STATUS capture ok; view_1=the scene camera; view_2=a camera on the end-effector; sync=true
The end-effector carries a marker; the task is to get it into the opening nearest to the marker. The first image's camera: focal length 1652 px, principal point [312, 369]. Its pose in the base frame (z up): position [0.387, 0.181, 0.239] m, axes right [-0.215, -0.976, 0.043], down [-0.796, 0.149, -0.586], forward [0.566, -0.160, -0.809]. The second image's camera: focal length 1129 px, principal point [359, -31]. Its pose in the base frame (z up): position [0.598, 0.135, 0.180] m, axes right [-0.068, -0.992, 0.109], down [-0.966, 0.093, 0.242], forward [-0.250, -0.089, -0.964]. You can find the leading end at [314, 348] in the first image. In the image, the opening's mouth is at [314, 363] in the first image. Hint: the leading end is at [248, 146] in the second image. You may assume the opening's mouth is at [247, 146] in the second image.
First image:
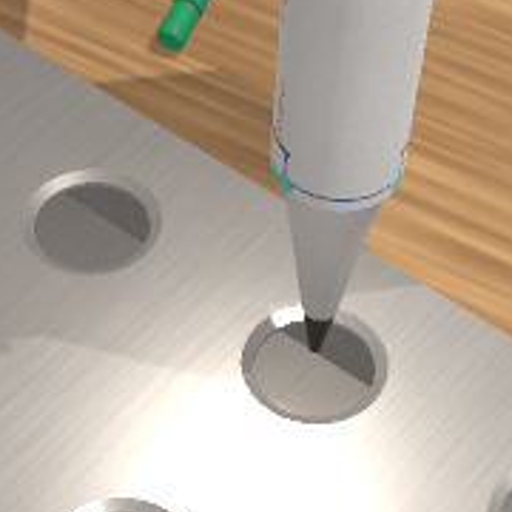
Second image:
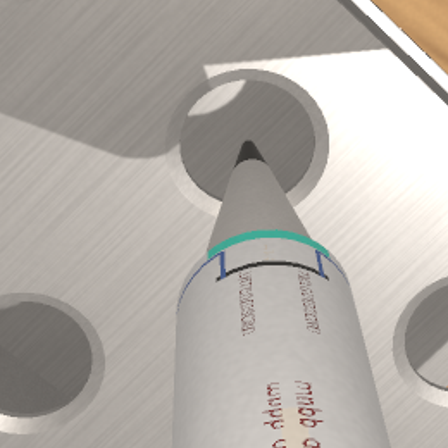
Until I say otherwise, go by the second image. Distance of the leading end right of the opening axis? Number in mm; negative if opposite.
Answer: 0.1

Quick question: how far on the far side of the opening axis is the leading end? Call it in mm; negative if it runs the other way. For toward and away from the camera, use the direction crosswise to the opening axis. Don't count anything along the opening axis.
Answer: -1.1

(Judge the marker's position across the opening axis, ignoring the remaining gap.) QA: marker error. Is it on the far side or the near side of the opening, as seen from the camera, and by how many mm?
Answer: Near side, 1.1 mm
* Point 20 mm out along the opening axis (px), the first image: [320, 283]
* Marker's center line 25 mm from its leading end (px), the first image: [327, 244]
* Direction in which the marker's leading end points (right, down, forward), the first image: [-0.07, 0.59, 0.81]
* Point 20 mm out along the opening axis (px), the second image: [250, 209]
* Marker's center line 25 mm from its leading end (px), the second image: [257, 230]
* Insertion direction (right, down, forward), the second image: [-0.11, -0.24, 0.96]
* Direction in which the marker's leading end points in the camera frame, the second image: [-0.14, -0.25, 0.96]
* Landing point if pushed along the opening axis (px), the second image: [248, 139]
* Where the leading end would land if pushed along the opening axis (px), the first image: [314, 357]

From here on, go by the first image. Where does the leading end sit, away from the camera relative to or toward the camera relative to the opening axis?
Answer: Away

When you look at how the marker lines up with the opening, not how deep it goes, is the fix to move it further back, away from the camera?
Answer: No
